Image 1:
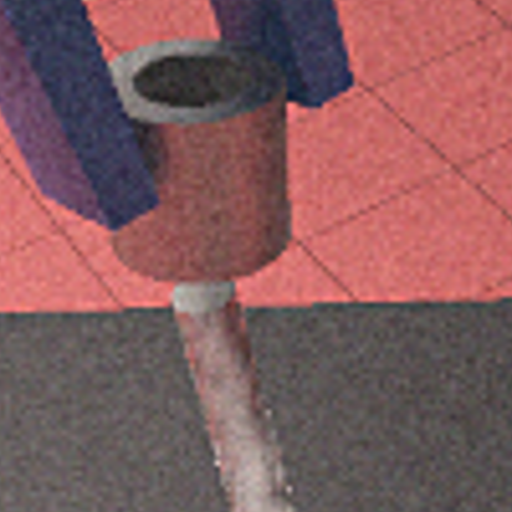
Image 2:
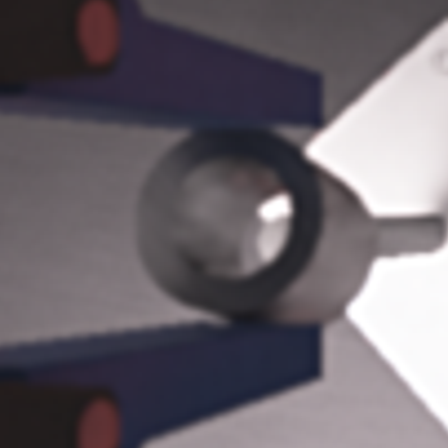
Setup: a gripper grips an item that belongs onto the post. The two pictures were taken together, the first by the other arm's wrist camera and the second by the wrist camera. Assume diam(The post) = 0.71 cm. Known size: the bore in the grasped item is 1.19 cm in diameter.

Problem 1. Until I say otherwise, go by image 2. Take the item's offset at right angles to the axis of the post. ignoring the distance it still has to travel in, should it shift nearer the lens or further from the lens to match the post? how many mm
further from the lens, 4.2 mm

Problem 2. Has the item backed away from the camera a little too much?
No

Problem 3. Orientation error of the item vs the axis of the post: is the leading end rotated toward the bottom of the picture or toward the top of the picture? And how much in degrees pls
11 degrees down

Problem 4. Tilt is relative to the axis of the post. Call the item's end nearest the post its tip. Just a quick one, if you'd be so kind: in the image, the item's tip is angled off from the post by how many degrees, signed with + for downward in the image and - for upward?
+11°
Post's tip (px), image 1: (203,292)
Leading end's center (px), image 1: (202,238)
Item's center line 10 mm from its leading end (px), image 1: (196,155)
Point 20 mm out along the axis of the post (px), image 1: (163,147)
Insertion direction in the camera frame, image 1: [0.12, 0.77, 0.63]
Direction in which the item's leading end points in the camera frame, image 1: [-0.02, 0.85, 0.52]
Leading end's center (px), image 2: (295,249)
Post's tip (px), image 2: (289,242)
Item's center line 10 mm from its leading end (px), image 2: (261,233)
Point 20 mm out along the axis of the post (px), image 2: (222,246)
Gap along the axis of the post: 10.4 mm
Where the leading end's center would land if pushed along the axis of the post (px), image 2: (325,247)
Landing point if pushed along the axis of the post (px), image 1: (221,311)

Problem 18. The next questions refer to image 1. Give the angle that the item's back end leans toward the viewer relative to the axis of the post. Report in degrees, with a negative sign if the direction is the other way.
-5

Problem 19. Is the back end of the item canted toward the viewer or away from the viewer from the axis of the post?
Away
